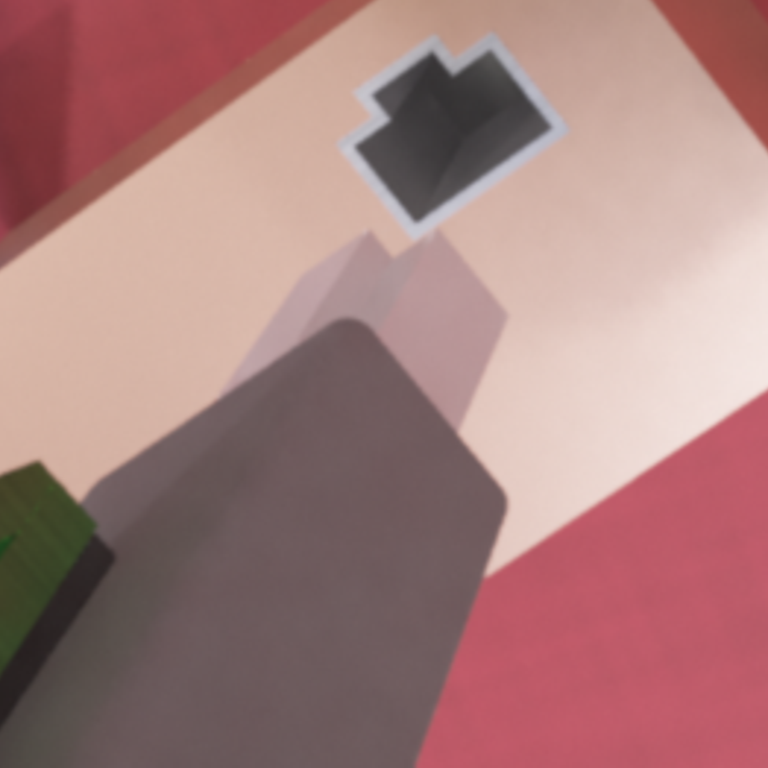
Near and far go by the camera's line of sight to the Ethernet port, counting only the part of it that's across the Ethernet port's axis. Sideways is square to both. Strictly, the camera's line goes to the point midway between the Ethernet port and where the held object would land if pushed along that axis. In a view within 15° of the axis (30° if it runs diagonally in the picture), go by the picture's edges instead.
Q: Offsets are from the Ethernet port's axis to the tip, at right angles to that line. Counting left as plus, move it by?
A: 2.5 mm
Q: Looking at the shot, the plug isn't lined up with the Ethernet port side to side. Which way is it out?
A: Right
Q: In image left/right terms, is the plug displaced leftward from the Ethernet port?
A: No
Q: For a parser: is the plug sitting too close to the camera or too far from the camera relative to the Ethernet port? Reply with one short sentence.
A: It is too far from the camera.
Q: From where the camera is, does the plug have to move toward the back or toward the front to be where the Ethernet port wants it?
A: front
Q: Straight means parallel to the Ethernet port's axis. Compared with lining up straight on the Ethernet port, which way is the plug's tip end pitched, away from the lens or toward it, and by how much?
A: Toward the lens, 3°
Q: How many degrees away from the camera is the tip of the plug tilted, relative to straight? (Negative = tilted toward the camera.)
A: -3°
